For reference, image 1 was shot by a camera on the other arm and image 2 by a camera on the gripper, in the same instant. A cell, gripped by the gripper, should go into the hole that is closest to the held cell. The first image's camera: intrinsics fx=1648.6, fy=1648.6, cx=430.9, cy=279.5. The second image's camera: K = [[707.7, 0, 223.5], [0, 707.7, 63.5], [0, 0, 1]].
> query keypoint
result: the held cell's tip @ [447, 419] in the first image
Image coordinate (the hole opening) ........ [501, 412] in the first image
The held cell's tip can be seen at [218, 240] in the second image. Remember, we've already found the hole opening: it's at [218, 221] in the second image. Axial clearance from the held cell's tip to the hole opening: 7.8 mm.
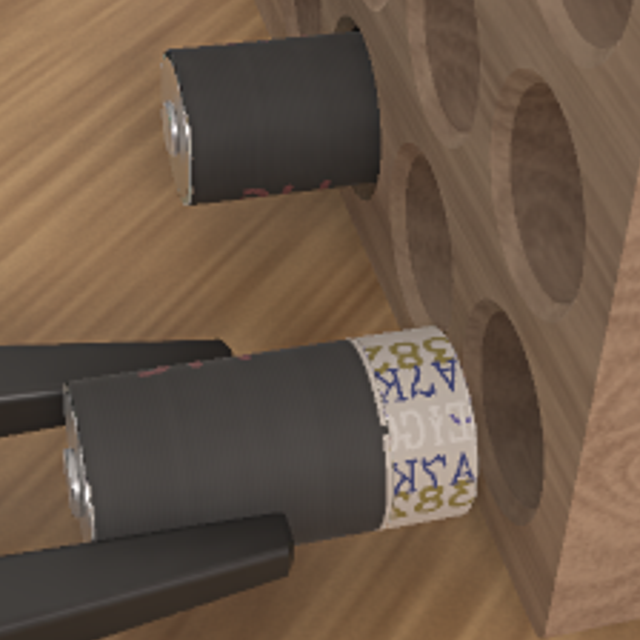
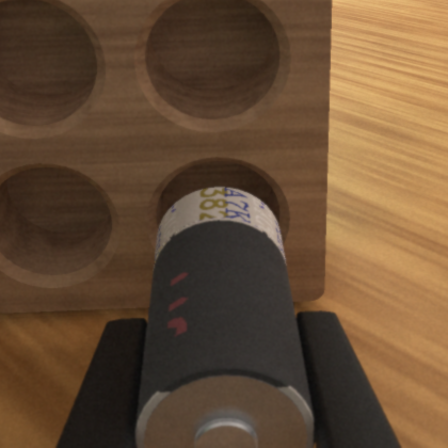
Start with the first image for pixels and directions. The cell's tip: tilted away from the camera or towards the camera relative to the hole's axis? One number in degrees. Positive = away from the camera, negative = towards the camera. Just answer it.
0

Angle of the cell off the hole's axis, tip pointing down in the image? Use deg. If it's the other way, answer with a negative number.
0
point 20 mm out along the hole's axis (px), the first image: [362, 435]
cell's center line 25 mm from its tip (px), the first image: [269, 450]
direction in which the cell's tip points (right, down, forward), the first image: [0.95, -0.14, 0.28]
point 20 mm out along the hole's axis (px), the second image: [220, 277]
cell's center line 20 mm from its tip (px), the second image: [221, 303]
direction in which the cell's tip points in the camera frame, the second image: [-0.03, -0.34, 0.94]
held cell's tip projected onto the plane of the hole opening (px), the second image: [218, 220]
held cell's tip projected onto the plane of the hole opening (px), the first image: [501, 410]
